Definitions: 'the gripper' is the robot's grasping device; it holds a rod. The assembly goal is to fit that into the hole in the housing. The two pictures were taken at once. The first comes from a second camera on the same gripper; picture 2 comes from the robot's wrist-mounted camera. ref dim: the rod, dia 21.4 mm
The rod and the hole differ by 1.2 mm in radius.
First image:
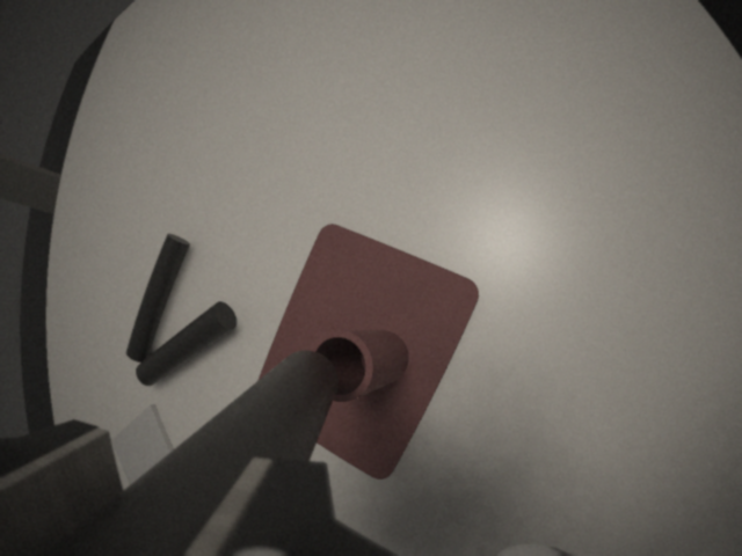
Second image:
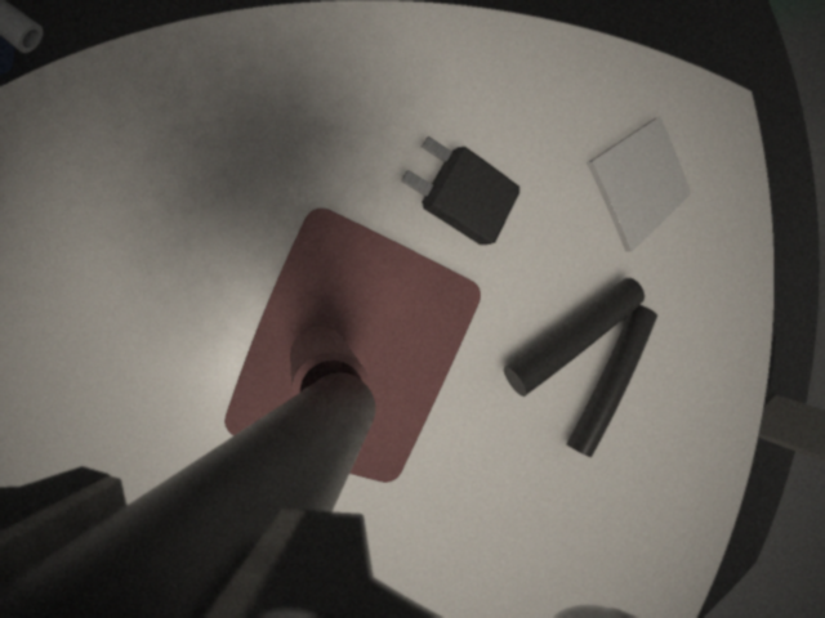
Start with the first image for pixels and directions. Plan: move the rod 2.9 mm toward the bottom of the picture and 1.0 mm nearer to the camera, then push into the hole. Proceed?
No. That move goes the wrong way. Swing the rod's rear end 12 degrees toward the top of the picture and 17 degrees further from the camera, pivoting on its tip. Move the rod 2.9 mm toward the top of the picture and 1.0 mm nearer to the camera. Then guide it straight in.
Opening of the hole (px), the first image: (338, 366)
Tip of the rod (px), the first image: (307, 380)
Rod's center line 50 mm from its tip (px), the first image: (263, 441)
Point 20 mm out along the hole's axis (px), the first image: (313, 370)
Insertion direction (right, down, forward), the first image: [0.33, 0.13, 0.94]
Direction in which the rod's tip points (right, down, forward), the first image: [0.00, 0.00, 1.00]
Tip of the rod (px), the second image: (341, 407)
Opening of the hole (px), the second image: (332, 391)
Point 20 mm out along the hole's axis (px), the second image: (339, 411)
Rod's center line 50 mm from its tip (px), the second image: (290, 466)
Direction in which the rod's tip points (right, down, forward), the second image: [0.00, 0.00, 1.00]
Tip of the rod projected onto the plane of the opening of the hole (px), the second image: (332, 383)
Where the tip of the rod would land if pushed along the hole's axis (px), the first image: (337, 373)
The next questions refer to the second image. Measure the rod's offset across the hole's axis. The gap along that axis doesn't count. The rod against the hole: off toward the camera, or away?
toward the camera
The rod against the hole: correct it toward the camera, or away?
away
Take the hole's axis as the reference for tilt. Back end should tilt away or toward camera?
away
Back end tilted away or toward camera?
toward
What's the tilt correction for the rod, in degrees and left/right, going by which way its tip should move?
16° left
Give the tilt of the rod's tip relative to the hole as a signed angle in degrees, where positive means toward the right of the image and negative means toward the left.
+16°
